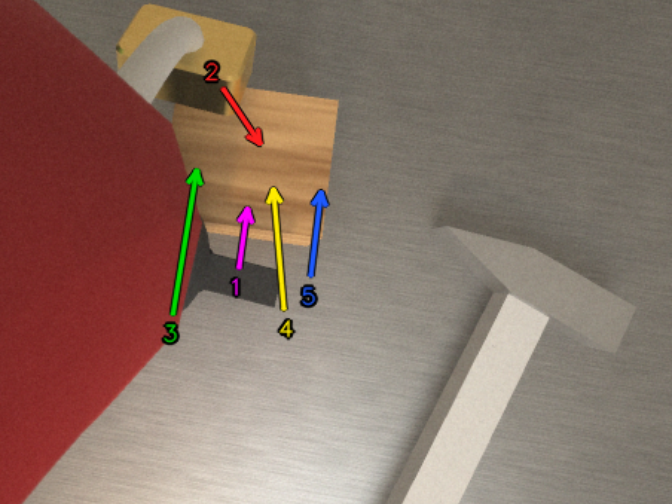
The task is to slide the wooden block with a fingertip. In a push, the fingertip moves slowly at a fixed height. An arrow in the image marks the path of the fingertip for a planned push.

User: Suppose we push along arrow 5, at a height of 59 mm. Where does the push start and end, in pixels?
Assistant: From [310, 275] to [321, 192]

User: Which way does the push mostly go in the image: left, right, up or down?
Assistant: up

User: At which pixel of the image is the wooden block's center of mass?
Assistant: [250, 171]

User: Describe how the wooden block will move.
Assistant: It slides, and turns counterclockwise by about 25° (seen from above).
